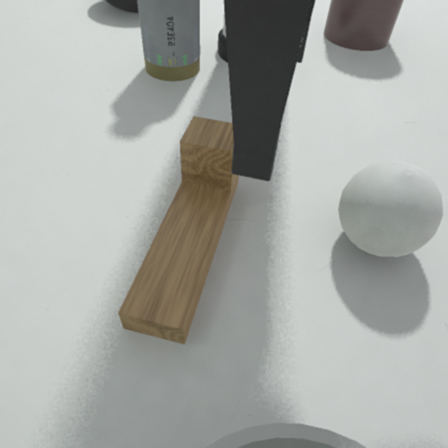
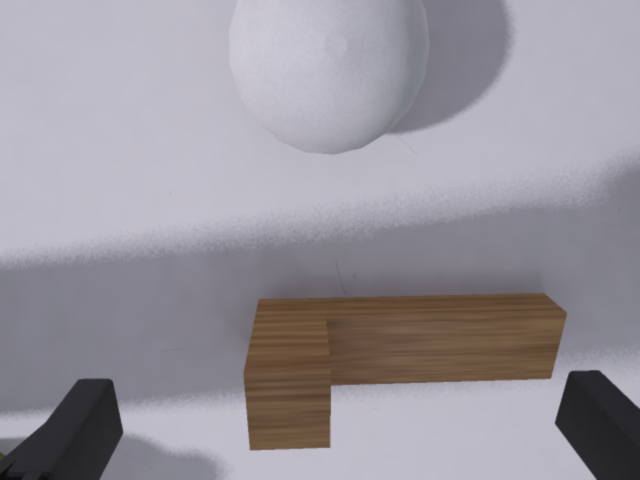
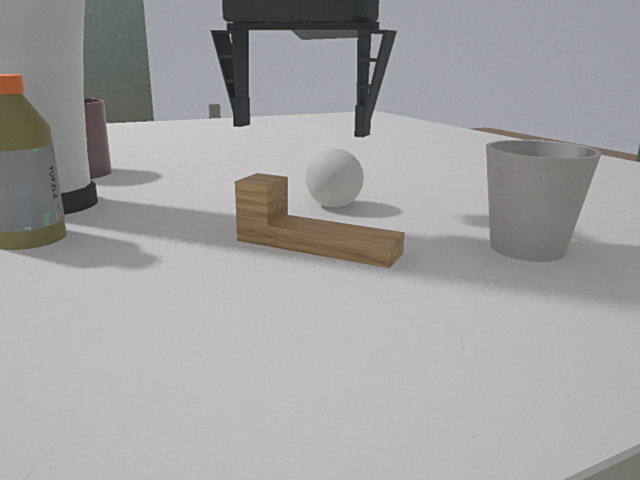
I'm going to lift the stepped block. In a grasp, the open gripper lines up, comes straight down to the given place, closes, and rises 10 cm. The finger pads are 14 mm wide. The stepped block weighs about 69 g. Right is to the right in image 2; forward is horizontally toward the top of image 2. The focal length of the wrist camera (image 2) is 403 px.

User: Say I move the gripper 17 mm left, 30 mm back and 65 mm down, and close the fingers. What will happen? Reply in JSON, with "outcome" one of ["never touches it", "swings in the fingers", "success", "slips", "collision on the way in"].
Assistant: {"outcome": "success"}
